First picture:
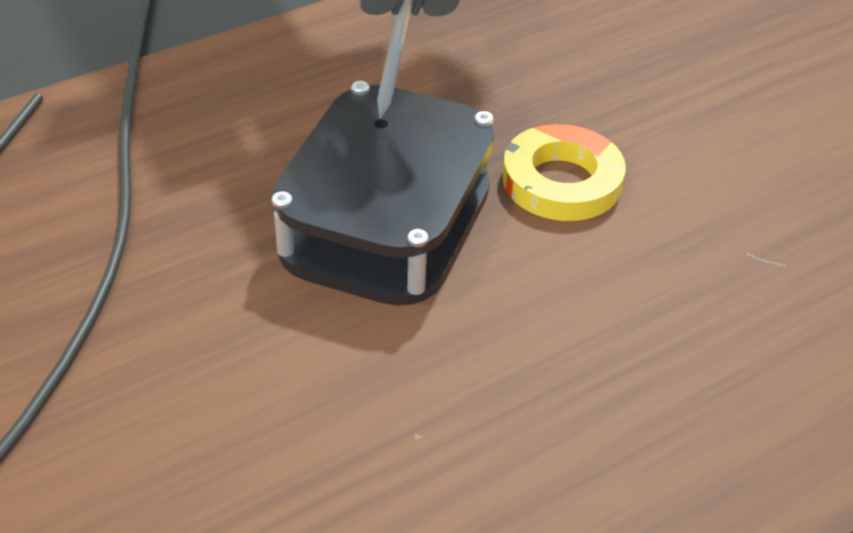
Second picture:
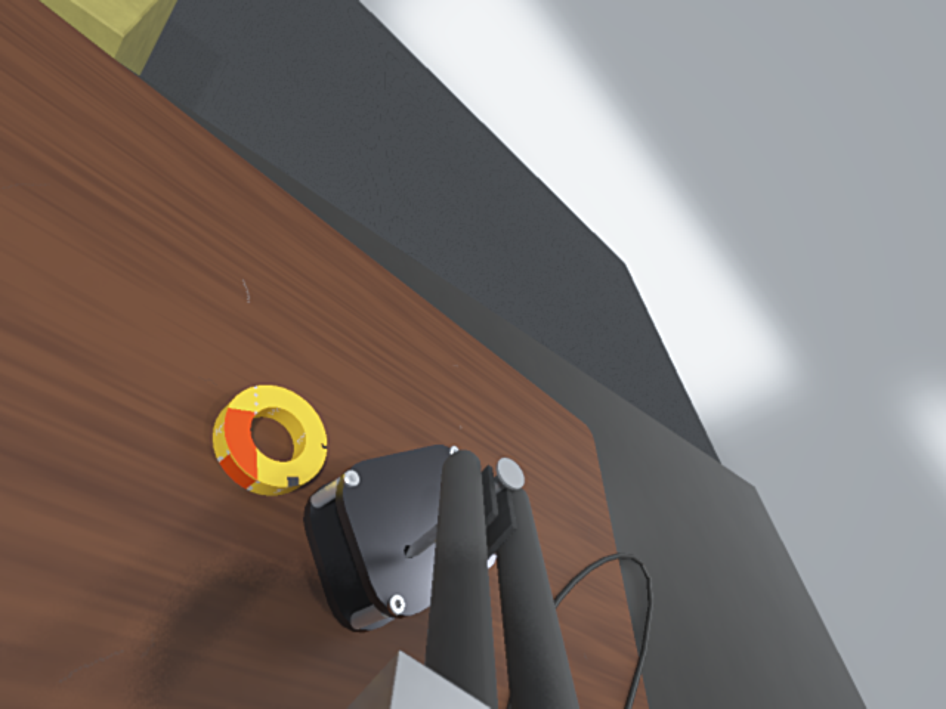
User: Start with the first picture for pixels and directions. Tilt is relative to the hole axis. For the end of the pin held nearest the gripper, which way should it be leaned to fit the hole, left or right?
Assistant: left

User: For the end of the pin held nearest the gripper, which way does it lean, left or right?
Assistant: right

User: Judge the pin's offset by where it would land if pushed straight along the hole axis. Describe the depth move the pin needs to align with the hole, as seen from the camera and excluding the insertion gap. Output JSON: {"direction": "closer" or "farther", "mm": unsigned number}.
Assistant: {"direction": "closer", "mm": 3}

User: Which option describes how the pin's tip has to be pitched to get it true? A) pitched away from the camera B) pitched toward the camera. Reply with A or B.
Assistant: A

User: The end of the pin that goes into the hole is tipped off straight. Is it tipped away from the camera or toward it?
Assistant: toward

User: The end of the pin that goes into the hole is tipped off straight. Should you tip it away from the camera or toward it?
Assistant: away
